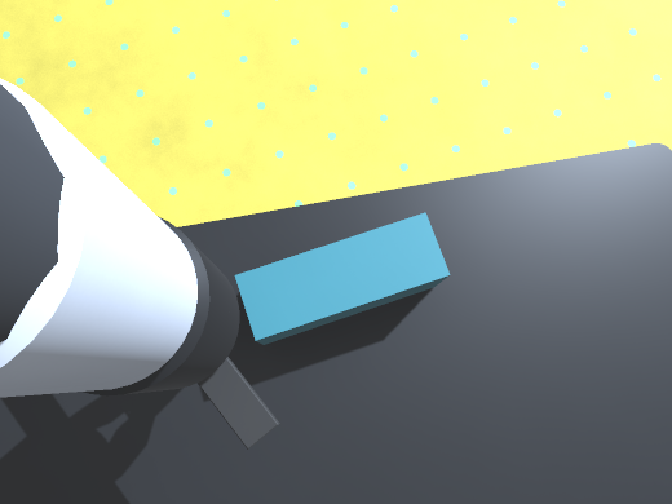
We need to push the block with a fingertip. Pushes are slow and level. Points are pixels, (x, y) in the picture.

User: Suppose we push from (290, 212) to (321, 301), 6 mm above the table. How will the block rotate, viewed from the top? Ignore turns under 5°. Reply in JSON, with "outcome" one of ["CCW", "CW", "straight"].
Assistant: {"outcome": "CCW"}
